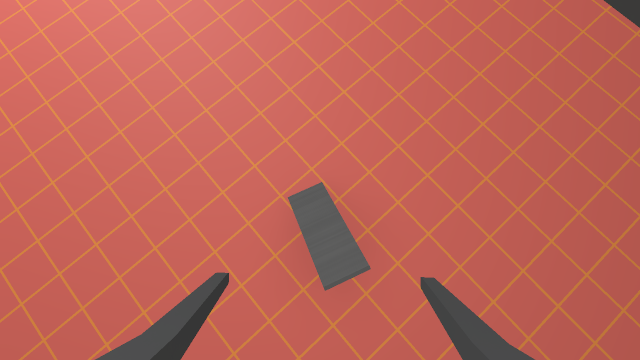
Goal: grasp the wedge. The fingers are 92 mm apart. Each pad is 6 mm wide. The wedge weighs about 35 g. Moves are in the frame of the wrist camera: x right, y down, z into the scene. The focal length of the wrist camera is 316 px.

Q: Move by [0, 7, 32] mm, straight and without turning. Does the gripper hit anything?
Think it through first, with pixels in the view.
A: Path of the gripper's tip: [324, 279] to [324, 274]
Height above the table: 51 mm to 18 mm
Nothing is in the way.
Answer: No.
